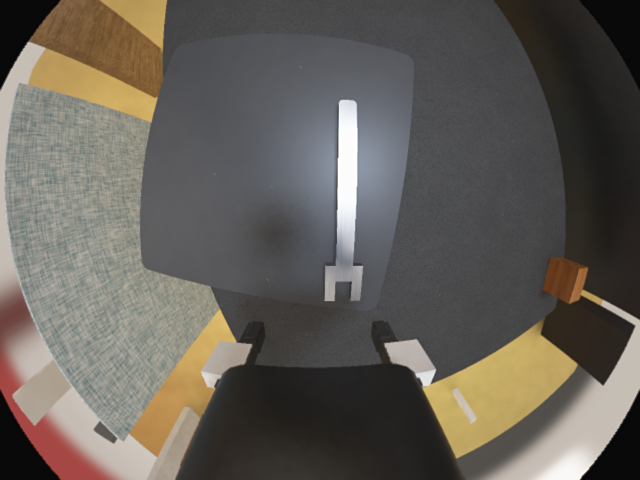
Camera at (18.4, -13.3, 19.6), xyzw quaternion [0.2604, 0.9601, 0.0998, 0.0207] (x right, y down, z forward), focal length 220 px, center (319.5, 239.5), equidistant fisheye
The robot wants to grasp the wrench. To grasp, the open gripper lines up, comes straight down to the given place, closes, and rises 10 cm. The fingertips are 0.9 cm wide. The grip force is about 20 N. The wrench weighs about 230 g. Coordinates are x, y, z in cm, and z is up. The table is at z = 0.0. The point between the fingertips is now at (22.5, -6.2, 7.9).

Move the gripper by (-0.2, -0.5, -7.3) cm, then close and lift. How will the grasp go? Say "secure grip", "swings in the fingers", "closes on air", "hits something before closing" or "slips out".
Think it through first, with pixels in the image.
Open fingertips: (280, 280) and (353, 280)
Their height above the table: 0.6 cm
Way in: a finger hits the wrench at (361, 275).
Answer: hits something before closing
